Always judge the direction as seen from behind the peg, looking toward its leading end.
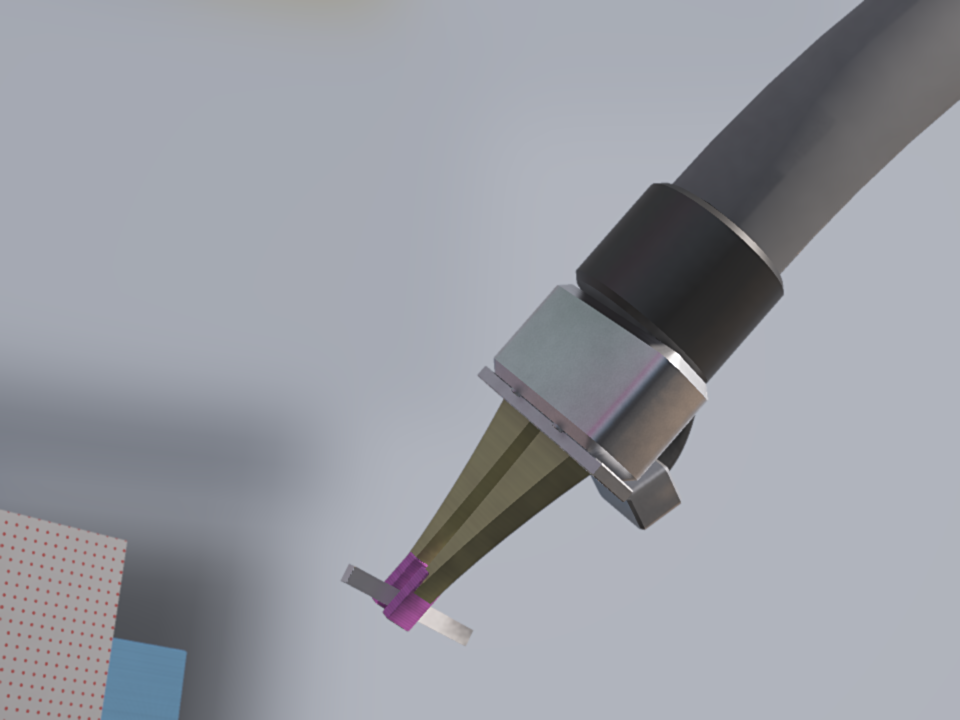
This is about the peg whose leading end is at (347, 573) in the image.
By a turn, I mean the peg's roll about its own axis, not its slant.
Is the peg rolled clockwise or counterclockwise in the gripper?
clockwise
